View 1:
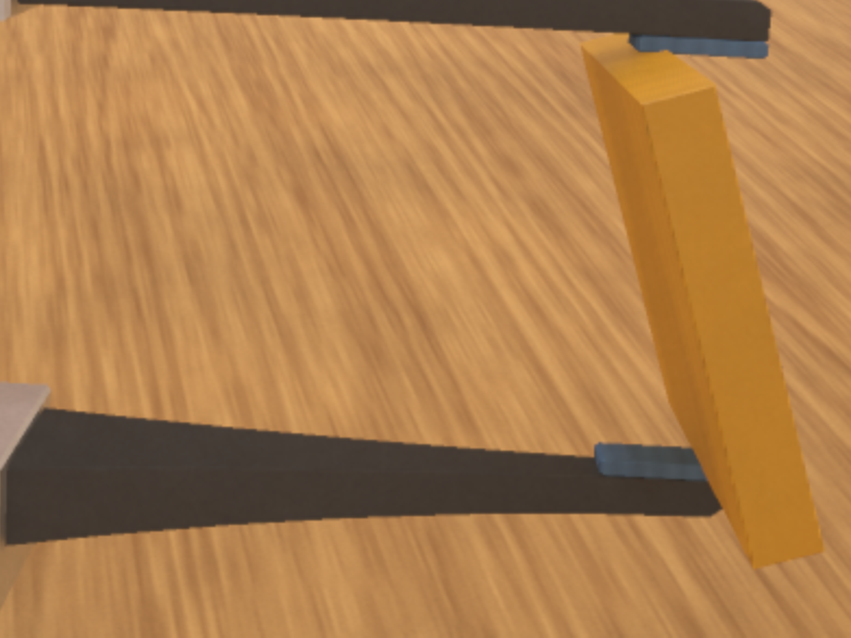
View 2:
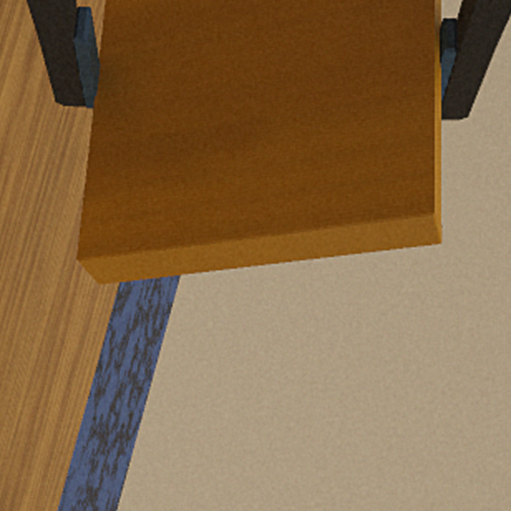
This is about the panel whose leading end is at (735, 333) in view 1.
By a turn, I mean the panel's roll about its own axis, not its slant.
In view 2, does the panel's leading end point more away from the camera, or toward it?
toward

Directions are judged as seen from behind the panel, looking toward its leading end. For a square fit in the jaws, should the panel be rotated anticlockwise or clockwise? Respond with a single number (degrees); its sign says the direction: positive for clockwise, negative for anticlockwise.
-18
